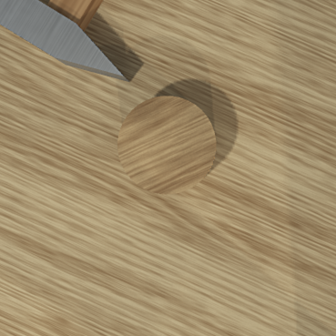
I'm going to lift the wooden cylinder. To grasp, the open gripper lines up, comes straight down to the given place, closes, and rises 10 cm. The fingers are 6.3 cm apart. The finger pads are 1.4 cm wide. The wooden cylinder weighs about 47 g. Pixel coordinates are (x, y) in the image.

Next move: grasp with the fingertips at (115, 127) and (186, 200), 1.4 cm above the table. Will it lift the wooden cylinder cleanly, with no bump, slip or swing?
Yes
